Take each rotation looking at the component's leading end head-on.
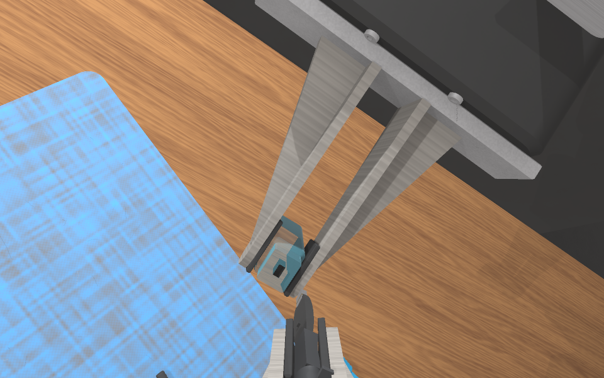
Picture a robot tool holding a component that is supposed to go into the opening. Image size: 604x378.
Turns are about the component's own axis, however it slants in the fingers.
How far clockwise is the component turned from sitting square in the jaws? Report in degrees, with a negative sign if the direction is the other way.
-28
